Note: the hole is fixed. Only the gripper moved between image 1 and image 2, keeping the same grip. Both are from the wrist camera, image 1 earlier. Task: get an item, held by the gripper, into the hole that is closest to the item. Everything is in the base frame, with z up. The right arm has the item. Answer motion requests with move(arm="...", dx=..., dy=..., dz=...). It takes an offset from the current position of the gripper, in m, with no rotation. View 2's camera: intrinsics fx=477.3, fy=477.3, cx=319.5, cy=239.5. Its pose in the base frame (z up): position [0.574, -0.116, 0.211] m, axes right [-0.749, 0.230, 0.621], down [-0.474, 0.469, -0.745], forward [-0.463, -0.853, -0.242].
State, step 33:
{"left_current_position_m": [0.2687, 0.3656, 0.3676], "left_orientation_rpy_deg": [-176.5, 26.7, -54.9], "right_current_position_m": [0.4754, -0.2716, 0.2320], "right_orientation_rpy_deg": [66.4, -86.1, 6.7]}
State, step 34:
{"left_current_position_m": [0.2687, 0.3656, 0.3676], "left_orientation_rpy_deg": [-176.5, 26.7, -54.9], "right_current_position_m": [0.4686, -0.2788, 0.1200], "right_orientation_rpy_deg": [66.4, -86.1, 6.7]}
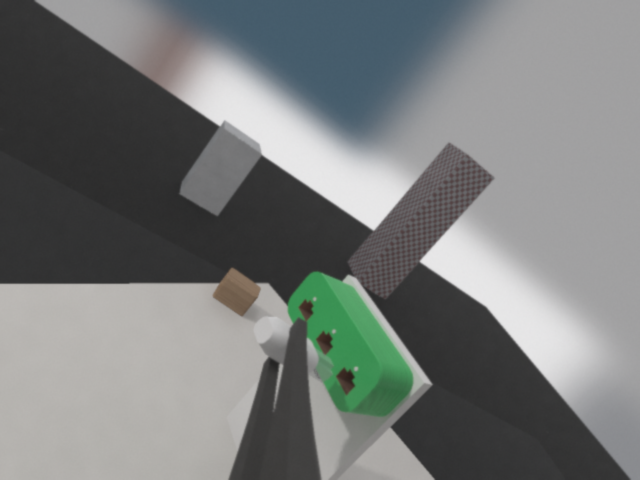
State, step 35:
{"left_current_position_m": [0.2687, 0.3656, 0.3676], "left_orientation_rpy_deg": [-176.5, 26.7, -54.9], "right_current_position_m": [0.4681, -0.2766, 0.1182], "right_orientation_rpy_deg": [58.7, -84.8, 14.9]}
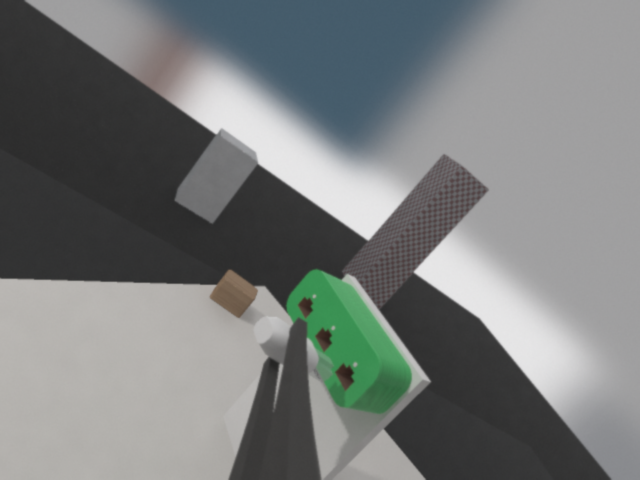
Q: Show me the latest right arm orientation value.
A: [58.7, -84.8, 14.9]
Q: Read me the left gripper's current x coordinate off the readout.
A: 0.2687
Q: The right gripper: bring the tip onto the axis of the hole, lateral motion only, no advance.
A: move(arm="right", dx=-0.0003, dy=0.0013, dz=0.0000)
